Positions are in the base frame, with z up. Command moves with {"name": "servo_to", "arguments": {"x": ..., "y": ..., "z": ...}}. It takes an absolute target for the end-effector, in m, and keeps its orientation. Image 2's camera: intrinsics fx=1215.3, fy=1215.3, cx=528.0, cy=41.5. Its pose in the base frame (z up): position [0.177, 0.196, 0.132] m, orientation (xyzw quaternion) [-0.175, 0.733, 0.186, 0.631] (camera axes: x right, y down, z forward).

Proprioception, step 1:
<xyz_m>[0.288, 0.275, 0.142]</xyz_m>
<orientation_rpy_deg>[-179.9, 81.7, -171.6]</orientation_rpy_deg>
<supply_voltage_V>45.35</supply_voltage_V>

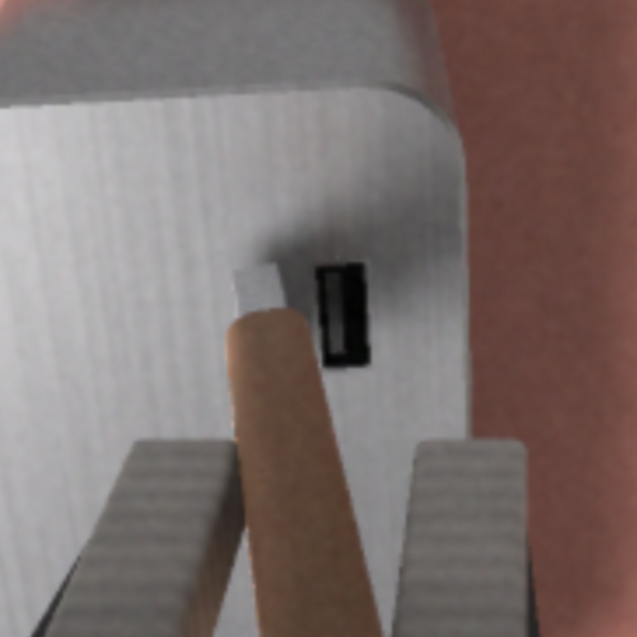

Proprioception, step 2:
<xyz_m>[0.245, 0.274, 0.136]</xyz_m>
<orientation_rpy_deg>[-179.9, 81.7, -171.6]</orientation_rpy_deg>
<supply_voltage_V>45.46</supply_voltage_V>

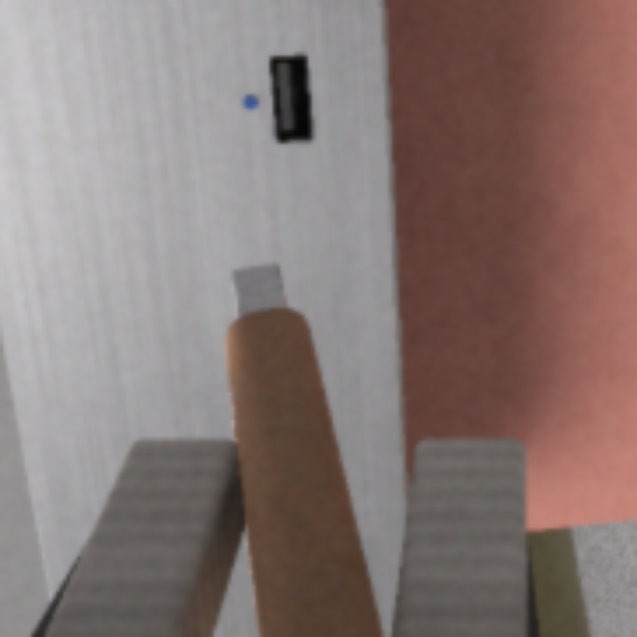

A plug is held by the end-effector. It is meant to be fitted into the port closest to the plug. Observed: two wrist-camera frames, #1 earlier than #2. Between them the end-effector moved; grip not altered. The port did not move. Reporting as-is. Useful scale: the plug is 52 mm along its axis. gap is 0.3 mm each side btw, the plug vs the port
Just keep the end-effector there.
{"name": "servo_to", "arguments": {"x": 0.245, "y": 0.274, "z": 0.136}}

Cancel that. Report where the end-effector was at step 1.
[0.288, 0.275, 0.142]

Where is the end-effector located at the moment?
[0.245, 0.274, 0.136]
